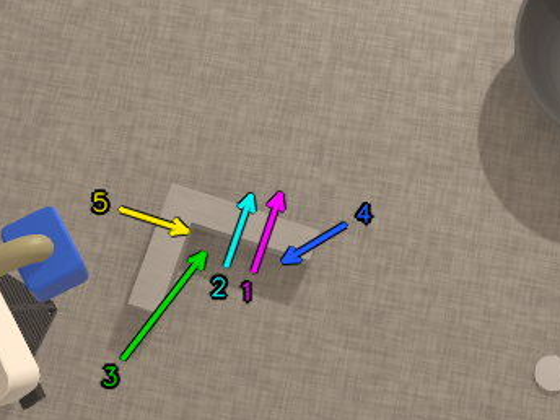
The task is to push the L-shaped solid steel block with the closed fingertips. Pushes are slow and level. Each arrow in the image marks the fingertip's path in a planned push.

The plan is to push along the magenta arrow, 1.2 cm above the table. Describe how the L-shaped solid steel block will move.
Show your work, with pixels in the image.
The push goes from (253, 270) to (280, 194).
In the image, it goes mostly up.
The center of mass is at (210, 239).
The push's line passes right of the center of mass.
Pushing up, right of the center of mass, turns it counterclockwise.
Answer: It slides, and turns counterclockwise by about 35° (seen from above).
